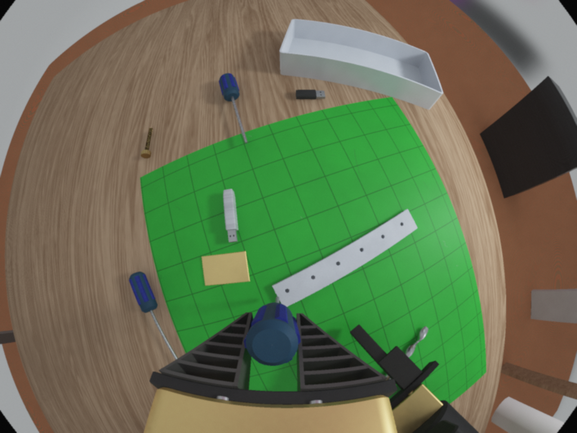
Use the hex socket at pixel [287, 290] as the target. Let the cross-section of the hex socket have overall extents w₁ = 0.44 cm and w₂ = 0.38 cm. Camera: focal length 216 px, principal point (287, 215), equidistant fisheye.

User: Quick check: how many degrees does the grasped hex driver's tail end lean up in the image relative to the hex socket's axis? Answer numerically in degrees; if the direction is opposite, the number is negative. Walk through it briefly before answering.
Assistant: Leading end at (277, 298)
50 mm back along its center line: (276, 309)
If it were straight, that would be at (274, 309)
The difference has a component of 0.6 px up in the image
At about 1.34 px/mm, that's 0.6 / 1.34 = 0.4 mm
Its tail end leans asin(0.4 / 50) = 0° that way
Answer: 0
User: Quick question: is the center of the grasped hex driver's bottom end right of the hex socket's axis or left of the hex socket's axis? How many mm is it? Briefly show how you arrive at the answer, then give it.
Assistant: Leading end at (277, 298), hex socket at (287, 290)
Gap along the axis ≈ 7.4 mm
Pushed straight in, it lands at (277, 296)
Its miss has a component of 9.3 px left
Scale that way ≈ 1.03 px/mm
Offset = 9.3 / 1.03 = 9.0 mm
Answer: Left, 9.0 mm
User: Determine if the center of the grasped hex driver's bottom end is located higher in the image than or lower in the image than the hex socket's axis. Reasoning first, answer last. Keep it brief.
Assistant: Leading end at (277, 298), hex socket at (287, 290)
Gap along the axis ≈ 7.4 mm
Pushed straight in, it lands at (277, 296)
Its miss has a component of 6.0 px down in the image
Scale that way ≈ 1.0 px/mm
Offset = 6.0 / 1.0 = 6.0 mm
Answer: Lower
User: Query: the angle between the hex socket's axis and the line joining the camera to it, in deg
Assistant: 8 deg
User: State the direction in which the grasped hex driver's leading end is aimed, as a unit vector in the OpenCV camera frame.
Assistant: [-0.02, 0.22, 0.98]
